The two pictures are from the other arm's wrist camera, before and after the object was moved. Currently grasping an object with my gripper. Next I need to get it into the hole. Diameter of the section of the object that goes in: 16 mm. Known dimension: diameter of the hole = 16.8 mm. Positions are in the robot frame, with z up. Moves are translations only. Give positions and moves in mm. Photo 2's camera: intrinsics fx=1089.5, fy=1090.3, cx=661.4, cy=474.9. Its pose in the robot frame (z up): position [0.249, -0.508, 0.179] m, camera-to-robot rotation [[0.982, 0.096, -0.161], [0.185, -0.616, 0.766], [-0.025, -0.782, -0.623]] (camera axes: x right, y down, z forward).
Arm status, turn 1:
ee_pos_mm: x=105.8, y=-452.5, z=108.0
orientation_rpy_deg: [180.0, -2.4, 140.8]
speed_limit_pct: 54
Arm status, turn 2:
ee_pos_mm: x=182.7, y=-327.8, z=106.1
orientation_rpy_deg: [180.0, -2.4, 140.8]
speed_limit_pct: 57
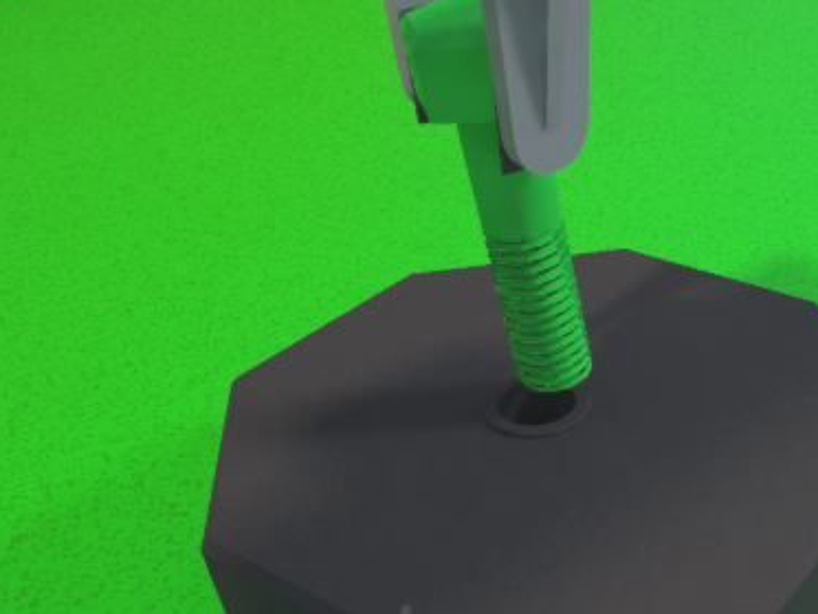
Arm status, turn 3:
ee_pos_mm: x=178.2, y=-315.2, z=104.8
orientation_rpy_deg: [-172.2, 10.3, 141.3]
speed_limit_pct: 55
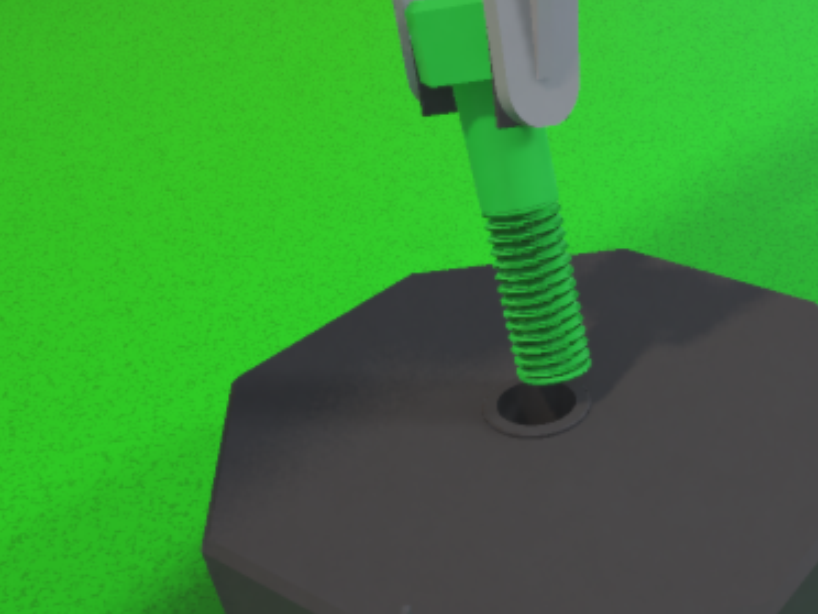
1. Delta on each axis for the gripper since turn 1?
x=72.4, y=137.3, z=-3.2
